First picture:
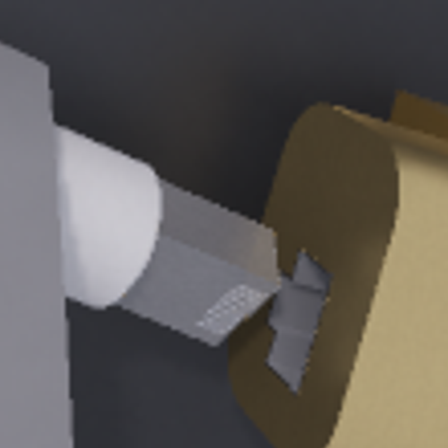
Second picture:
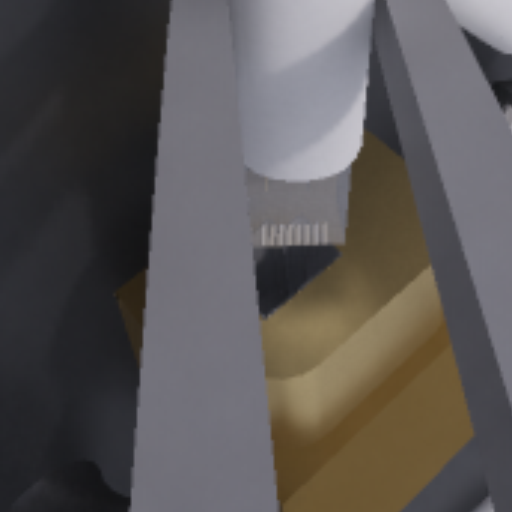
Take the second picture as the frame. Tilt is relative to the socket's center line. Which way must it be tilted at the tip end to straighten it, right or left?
right

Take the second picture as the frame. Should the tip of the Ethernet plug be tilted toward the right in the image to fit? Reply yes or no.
yes

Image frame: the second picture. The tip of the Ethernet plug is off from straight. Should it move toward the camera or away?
away

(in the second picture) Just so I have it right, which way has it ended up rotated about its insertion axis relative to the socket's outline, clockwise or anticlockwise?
Clockwise

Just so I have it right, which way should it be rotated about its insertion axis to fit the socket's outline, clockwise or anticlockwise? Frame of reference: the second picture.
Anticlockwise

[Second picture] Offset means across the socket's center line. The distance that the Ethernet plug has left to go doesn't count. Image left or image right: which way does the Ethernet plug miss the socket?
Image right

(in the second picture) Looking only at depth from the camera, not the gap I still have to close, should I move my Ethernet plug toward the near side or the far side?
Toward the near side.
